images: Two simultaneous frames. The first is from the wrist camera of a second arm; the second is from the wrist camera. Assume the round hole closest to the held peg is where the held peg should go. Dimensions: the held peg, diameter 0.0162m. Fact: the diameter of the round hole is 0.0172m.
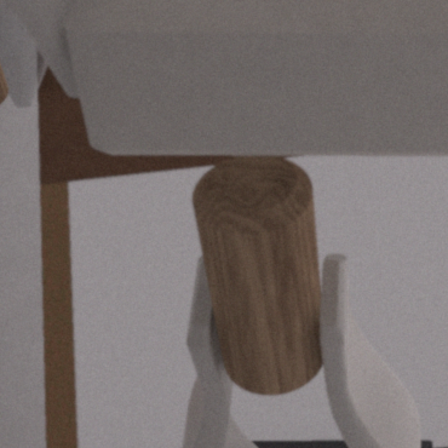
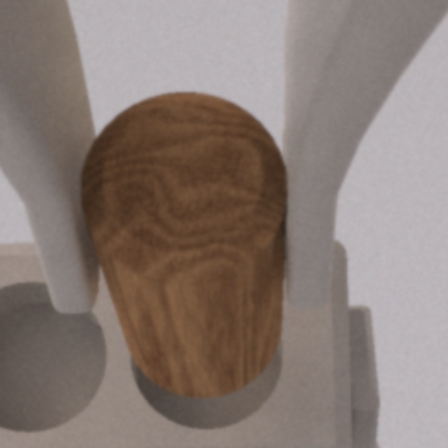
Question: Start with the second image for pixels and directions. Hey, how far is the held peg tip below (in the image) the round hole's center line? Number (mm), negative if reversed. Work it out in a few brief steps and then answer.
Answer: Tip at (203, 327), round hole at (206, 353)
Gap along the axis ≈ 12.0 mm
Pushed straight in, it lands at (207, 350)
Its miss has a component of 2.8 px toward the top of the picture
Scale that way ≈ 8.75 px/mm
Offset = 2.8 / 8.75 = 0.3 mm
So: -0.3

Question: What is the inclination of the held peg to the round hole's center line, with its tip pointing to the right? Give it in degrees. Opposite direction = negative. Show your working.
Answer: Tip at (203, 327)
30 mm back along its center line: (188, 217)
If it were straight, that would be at (192, 246)
The difference has a component of 4.4 px to the left
At about 12.2 px/mm, that's 4.4 / 12.2 = 0.4 mm
Its rear end leans asin(0.4 / 30) = 1° that way, so its tip points to the right
So: 1

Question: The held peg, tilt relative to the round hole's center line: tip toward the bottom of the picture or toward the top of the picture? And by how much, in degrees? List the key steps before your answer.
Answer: Tip at (203, 327)
30 mm back along its center line: (188, 217)
If it were straight, that would be at (192, 246)
The difference has a component of 28.8 px toward the top of the picture
At about 11.8 px/mm, that's 28.8 / 11.8 = 2.4 mm
Its rear end leans asin(2.4 / 30) = 5° that way, so its tip points toward the bottom of the picture
So: 5° down

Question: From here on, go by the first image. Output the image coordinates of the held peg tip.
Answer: (251, 181)

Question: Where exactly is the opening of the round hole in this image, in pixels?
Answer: (243, 106)

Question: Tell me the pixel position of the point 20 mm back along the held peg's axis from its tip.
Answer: (265, 283)

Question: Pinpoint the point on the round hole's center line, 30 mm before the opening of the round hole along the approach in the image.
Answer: (261, 282)

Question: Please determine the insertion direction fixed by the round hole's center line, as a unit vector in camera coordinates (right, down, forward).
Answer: [0.01, -0.79, -0.61]

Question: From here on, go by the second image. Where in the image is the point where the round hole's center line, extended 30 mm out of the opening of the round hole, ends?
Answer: (197, 286)

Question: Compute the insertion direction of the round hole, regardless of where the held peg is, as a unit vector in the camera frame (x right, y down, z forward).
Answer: [-0.02, 0.15, 0.99]

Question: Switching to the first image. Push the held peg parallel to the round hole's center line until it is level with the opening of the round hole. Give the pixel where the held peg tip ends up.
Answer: (243, 105)
